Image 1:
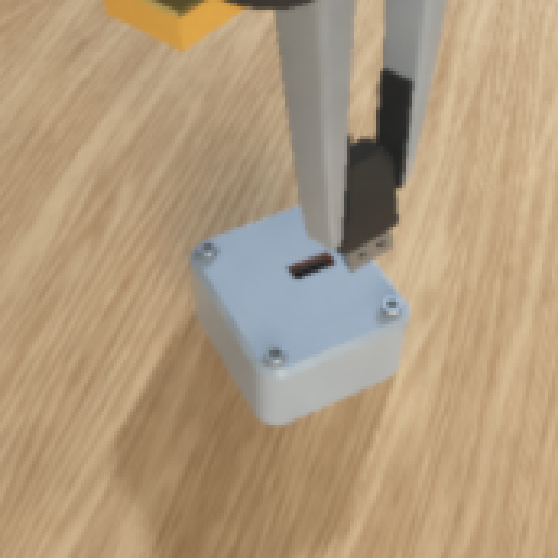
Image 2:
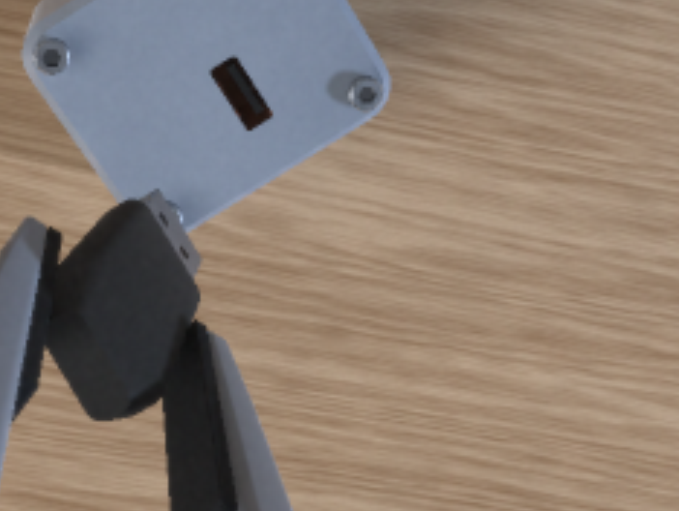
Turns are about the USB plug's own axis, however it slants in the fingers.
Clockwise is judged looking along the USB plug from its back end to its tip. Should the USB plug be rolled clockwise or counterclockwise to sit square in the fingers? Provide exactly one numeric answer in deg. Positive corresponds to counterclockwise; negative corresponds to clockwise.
21
